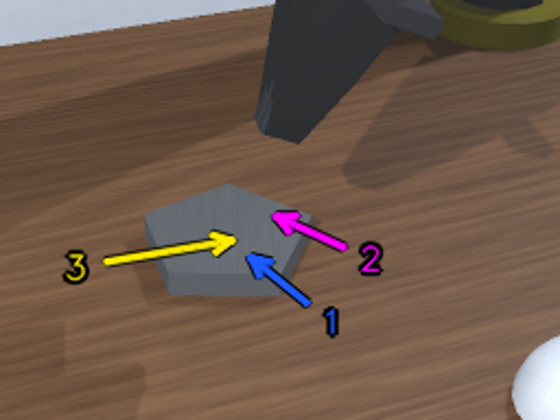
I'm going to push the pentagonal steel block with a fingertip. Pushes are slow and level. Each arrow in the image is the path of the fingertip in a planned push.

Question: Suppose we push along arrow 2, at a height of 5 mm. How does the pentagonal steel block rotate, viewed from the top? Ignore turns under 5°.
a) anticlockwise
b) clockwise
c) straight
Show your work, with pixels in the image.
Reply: The push goes from (343, 247) to (276, 216).
In the image, it goes mostly left.
The center of mass is at (226, 241).
The push's line passes above the center of mass.
Pushing left, above the center of mass, turns it counterclockwise.
Answer: a
